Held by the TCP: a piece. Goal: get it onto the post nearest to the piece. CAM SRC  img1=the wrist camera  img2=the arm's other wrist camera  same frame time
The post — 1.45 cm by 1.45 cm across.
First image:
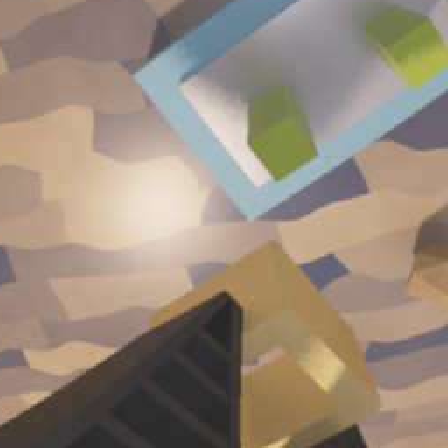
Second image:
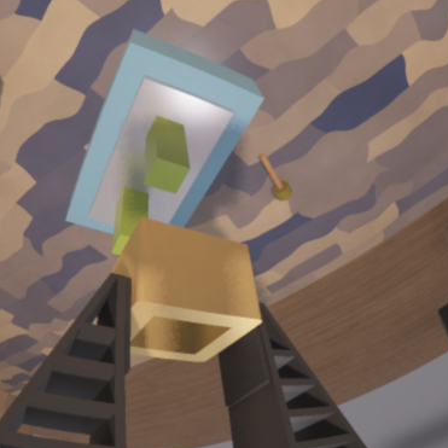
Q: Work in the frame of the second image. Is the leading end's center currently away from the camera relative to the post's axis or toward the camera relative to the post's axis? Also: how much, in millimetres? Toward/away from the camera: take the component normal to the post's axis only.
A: 15.7 mm toward
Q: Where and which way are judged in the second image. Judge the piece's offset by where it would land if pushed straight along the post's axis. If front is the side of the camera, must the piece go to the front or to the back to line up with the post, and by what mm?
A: To the back, 15.7 mm.
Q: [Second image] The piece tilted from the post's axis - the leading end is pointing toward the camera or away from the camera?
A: toward
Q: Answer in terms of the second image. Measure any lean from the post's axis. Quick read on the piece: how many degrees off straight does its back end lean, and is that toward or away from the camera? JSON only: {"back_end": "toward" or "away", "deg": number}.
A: {"back_end": "away", "deg": 5}
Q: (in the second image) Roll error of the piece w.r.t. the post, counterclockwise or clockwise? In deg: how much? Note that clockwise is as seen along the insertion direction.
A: 0°
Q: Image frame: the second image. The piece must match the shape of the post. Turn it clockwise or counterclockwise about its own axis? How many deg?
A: 0°
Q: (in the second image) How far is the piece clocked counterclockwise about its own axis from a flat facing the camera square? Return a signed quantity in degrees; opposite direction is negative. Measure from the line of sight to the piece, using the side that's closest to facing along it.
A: -25
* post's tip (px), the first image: (283,150)
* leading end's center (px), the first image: (254,327)
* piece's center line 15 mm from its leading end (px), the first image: (261,380)
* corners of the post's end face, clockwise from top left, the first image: (246,144), (289,115), (318,155), (276,183)
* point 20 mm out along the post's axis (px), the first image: (287,180)
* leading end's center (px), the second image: (174,263)
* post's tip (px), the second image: (166,176)
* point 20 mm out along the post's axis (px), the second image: (168,209)
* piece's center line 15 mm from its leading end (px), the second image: (176,314)
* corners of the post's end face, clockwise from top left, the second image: (157,157), (190,168), (175,194), (144,184)
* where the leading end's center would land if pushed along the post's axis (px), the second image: (166,144)
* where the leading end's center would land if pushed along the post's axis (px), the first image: (254,193)
